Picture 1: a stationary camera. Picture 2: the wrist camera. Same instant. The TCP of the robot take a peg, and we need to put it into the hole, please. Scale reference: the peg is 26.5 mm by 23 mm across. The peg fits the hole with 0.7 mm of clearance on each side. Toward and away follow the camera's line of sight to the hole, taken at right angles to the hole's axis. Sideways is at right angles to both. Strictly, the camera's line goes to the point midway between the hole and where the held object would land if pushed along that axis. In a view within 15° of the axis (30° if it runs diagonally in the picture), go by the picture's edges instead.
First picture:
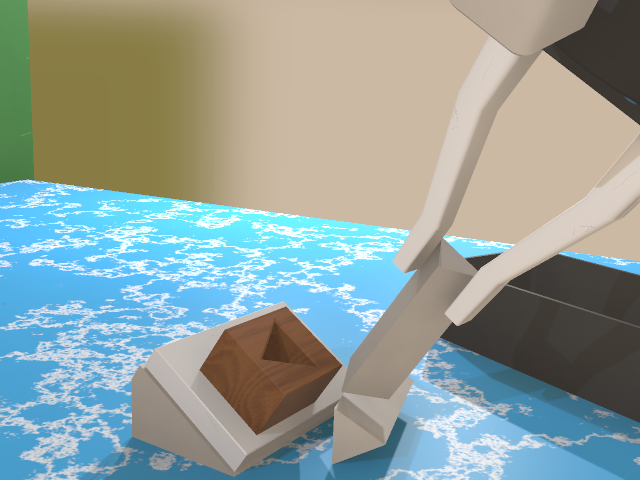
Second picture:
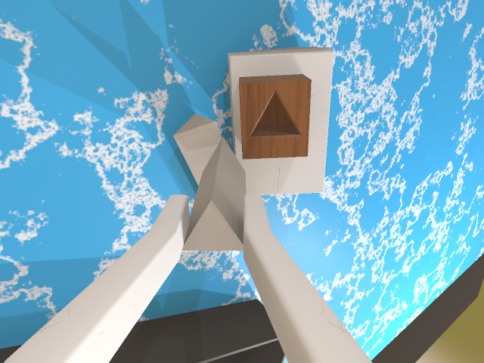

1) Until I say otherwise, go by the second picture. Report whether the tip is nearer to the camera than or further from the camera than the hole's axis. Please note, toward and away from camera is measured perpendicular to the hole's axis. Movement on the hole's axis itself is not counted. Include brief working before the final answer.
The second picture: tip at x=223, y=160, hole at x=275, y=122
The first picture: tip at x=360, y=382, hole at x=285, y=347
Let g be the gap along the axis, d the offset away from the second picture's camera, and s the offset to the right in the second picture
s ≈ -31.7 mm
In the second picture it looks 10.1 mm out along the axis: 0.27 g + 0.91 d + 0.3 s = 10.1
In the first picture it looks 6.3 mm out along the axis: 0.81 g + 0.56 d + 0.18 s = 6.3
Solving: g = -0.1 mm, d = 21.6 mm
Answer: Further
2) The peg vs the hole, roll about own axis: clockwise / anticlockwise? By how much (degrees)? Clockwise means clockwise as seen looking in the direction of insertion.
3° clockwise
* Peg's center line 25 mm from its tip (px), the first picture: x=389, y=345
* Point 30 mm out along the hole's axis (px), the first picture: x=318, y=300
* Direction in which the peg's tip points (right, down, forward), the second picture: [0.00, -0.43, 0.90]
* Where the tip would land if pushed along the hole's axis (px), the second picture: x=223, y=160
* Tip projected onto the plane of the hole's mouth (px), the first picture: x=360, y=382
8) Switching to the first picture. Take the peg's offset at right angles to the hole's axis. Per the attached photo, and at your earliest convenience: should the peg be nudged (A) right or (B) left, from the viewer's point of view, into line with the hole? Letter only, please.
B
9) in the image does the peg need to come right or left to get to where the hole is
left
